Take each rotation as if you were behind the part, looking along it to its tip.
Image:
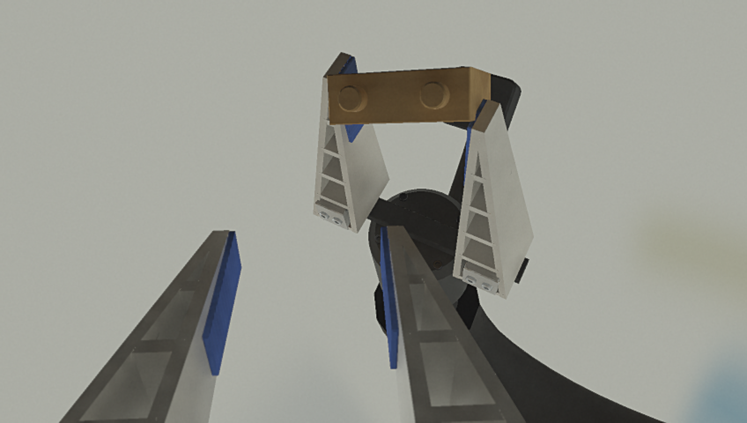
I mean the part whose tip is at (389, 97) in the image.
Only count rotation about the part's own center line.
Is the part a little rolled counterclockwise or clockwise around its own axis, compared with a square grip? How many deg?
20° clockwise
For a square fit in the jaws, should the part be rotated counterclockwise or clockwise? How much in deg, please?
20° counterclockwise
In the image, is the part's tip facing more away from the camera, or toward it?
toward
